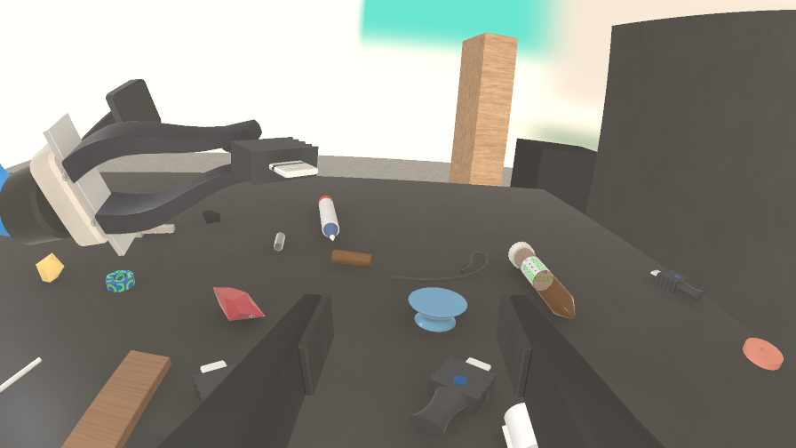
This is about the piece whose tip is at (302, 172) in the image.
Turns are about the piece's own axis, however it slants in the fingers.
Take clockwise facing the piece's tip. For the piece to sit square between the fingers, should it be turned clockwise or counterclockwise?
Counterclockwise
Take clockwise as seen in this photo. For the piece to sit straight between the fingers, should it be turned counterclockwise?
Yes
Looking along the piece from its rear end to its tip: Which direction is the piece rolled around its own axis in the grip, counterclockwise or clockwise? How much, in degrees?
Counterclockwise, 24°
